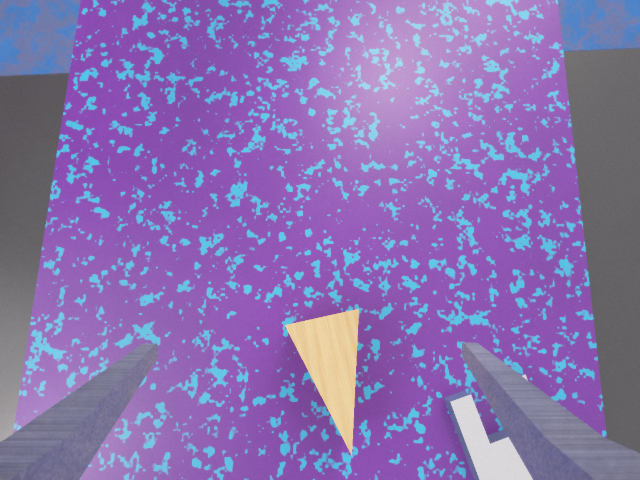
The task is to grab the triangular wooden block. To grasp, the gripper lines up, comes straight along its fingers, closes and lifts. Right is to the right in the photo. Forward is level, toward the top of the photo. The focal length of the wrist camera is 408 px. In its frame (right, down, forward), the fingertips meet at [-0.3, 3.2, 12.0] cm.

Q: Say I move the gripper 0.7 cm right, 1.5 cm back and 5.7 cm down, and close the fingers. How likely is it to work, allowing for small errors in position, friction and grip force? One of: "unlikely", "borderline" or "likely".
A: borderline

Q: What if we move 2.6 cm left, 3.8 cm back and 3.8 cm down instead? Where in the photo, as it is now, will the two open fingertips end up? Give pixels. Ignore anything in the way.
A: [119, 449] and [363, 448]

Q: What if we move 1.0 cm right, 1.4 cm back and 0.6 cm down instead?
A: [194, 395] and [490, 394]
